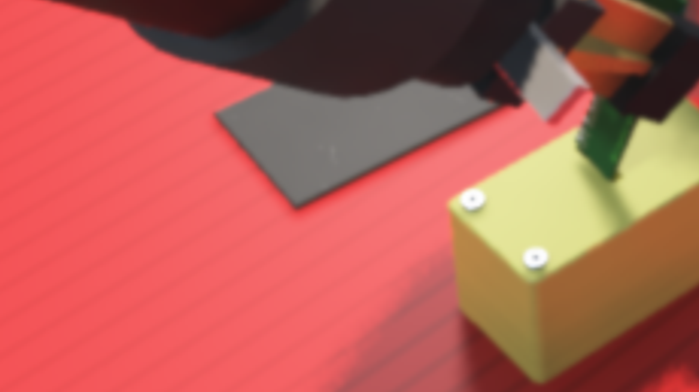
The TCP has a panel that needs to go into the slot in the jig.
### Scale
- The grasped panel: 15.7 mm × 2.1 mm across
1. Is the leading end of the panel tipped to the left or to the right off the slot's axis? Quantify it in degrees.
18.3 degrees left
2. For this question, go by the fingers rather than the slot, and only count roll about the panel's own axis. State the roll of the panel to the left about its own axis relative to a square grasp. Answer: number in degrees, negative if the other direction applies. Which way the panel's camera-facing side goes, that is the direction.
0.0
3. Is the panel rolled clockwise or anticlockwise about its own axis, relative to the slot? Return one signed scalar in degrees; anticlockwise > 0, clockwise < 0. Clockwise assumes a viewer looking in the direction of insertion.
-1.1
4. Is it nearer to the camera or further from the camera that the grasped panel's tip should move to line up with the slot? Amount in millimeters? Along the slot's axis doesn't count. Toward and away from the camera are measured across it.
1 mm further
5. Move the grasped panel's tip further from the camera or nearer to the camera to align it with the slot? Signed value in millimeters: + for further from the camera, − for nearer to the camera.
+1
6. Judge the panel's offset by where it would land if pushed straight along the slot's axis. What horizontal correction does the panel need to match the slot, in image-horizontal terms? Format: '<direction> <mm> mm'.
right 1 mm
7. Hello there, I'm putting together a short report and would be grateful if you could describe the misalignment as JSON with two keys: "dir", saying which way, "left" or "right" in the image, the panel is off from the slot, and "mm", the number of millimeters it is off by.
{"dir": "left", "mm": 1}
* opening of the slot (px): (598, 162)
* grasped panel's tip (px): (593, 160)
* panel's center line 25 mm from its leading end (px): (620, 95)
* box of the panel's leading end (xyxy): [573, 139, 613, 182]
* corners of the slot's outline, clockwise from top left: (574, 148), (584, 142), (623, 176), (613, 182)
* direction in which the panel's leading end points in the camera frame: [-0.35, 0.74, 0.58]
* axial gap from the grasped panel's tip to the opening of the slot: 2 mm
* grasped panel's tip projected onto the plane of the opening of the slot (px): (593, 165)
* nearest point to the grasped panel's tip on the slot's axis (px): (598, 157)
